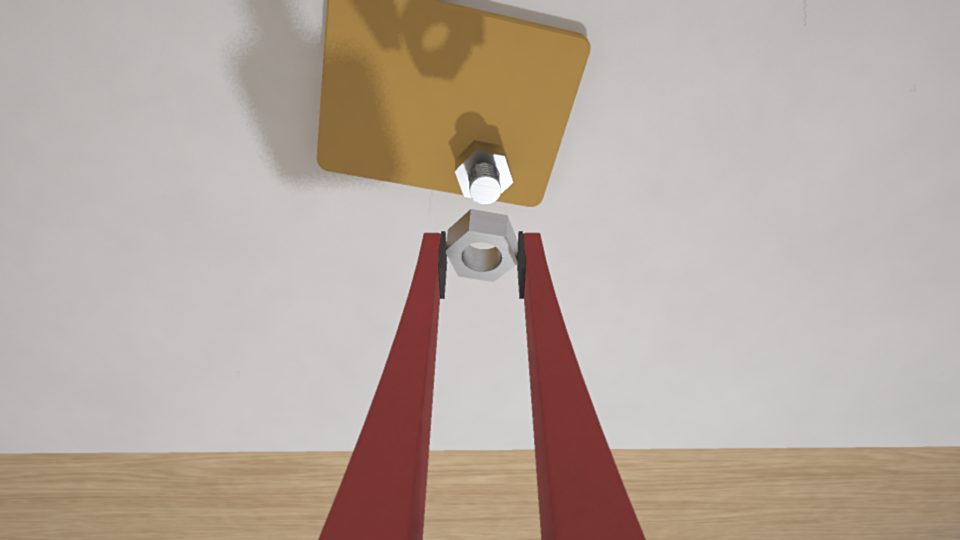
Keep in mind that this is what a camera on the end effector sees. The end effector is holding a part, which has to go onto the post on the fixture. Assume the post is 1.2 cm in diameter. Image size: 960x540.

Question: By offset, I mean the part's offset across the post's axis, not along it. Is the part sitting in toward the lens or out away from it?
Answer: in

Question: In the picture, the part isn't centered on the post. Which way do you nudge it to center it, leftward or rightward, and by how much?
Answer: Rightward, 2.2 mm

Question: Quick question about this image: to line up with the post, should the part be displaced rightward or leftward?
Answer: It should be displaced rightward.

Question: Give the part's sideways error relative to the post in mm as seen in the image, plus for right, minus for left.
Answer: -2.2 mm

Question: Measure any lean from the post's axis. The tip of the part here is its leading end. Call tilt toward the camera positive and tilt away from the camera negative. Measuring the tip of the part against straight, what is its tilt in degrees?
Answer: +9°

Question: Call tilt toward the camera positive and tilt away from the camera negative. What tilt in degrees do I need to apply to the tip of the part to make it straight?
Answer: -9°

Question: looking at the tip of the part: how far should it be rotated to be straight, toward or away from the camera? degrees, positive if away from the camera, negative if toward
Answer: +9°

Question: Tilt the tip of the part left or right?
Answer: Left
